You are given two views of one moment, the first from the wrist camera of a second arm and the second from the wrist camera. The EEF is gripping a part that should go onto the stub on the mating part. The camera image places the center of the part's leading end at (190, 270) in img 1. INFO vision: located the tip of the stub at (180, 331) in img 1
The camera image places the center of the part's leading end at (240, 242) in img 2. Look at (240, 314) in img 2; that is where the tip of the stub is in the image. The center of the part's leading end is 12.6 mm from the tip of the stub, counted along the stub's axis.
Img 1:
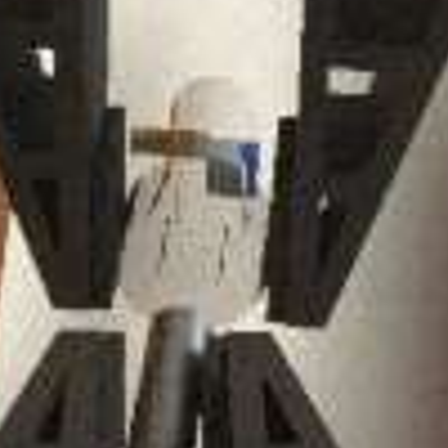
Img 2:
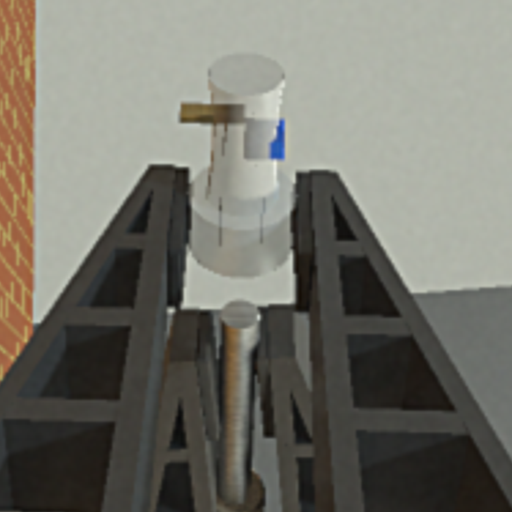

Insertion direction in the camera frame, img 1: [-0.09, 0.47, -0.88]
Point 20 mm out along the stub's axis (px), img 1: (200, 211)
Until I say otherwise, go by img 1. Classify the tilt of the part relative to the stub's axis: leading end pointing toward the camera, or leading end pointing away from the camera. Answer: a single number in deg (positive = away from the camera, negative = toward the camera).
0
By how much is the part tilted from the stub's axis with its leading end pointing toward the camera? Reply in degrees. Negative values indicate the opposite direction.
0
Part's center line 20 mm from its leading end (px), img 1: (207, 162)
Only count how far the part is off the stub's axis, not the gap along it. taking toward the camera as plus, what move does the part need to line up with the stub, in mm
+2.2 mm
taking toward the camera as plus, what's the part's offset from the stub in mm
-2.2 mm
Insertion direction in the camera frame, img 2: [-0.03, 0.87, 0.49]
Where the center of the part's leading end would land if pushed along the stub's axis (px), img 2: (238, 303)
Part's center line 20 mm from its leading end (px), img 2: (244, 134)
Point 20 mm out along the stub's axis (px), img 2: (243, 213)
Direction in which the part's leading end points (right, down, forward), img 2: [-0.03, 0.87, 0.49]
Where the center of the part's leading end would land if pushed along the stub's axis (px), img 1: (176, 349)
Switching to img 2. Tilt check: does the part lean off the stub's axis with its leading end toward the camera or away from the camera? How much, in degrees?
0°
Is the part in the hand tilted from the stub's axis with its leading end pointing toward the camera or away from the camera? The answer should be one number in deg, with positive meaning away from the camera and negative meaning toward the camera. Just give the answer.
0
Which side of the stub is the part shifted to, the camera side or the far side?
The far side, 2.1 mm.
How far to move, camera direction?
2.1 mm toward the camera.
